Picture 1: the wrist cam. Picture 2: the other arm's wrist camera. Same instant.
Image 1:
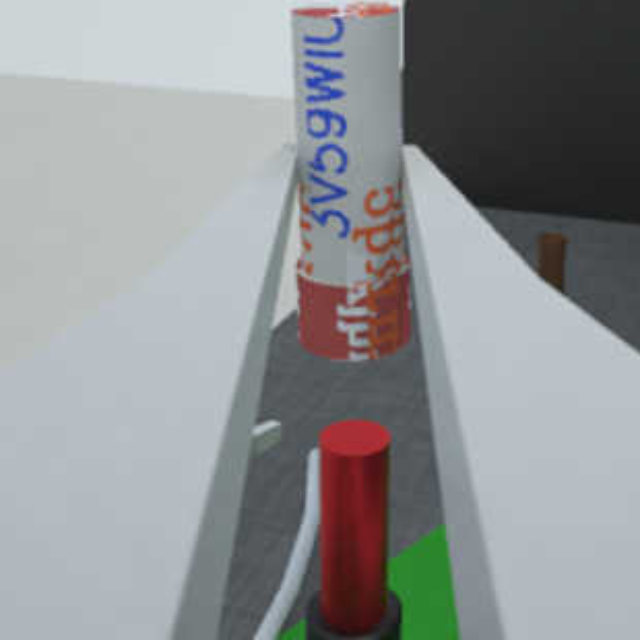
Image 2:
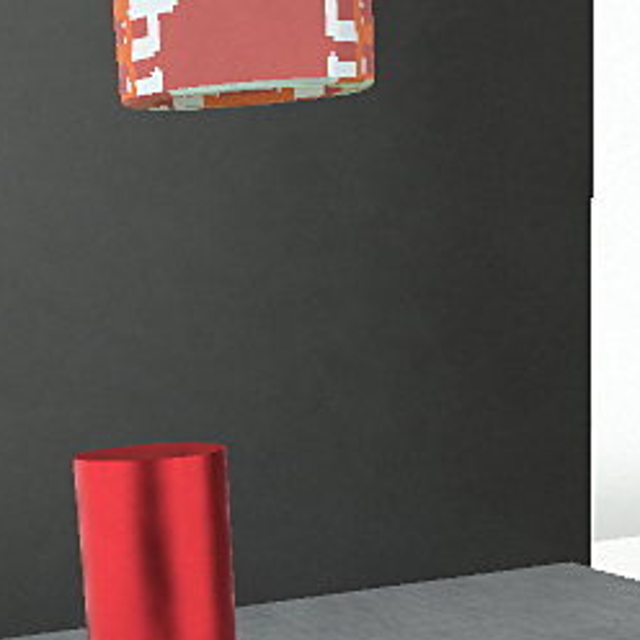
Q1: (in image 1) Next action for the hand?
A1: Move the held item 13 mm to the far side. Then guide it straight on.
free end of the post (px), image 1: x=354, y=437
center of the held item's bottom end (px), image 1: x=355, y=336
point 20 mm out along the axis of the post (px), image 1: x=355, y=321
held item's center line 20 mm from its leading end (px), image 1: x=351, y=205
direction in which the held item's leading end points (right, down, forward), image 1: [0.01, 0.97, 0.25]
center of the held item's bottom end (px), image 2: x=247, y=97
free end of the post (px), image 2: x=149, y=451
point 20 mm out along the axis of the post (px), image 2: x=129, y=171
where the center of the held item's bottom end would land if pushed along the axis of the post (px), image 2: x=266, y=459
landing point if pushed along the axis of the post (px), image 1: x=354, y=480
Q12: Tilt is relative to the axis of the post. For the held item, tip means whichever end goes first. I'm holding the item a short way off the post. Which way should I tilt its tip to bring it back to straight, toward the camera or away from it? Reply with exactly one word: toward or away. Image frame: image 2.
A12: toward
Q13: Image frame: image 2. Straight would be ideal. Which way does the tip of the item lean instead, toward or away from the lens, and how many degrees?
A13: Away from the lens, 2°
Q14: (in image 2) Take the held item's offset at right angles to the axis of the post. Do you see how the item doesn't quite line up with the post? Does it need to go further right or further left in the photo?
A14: It needs to go further left.
